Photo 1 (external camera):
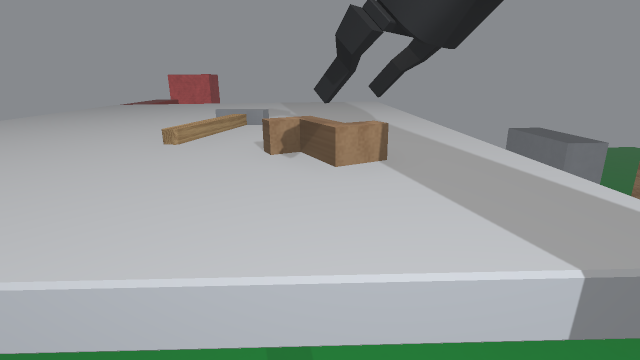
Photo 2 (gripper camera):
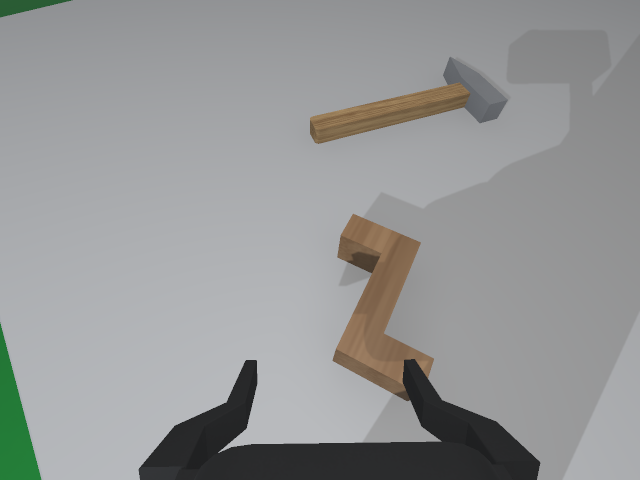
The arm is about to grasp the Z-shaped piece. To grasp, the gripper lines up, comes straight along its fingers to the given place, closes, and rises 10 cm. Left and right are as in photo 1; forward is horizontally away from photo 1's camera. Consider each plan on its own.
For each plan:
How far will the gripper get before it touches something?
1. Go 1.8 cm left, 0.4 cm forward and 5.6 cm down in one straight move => About 2.2 cm
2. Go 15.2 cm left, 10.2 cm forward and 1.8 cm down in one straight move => All the way
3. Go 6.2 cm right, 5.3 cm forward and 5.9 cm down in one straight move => About 8.9 cm
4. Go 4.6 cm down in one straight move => About 2.4 cm
